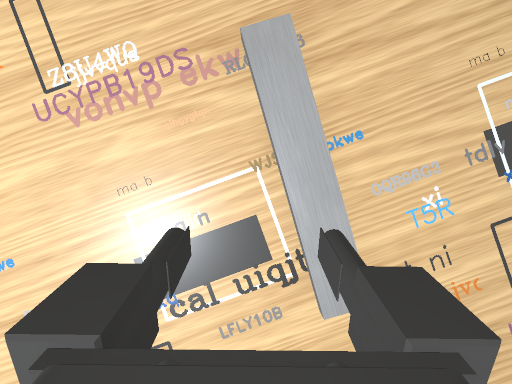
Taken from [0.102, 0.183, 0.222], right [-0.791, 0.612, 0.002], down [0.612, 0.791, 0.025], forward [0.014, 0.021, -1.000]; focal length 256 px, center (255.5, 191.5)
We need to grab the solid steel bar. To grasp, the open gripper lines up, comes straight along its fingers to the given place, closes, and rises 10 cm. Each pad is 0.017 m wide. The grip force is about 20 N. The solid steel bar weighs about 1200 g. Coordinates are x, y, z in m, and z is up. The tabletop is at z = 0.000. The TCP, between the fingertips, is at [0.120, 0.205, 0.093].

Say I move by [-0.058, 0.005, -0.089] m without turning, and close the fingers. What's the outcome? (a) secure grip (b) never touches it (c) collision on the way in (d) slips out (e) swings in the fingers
e

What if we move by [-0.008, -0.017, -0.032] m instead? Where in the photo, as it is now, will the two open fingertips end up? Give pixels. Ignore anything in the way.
[196, 200] and [299, 202]

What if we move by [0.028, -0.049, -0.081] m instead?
[151, 193] and [230, 194]
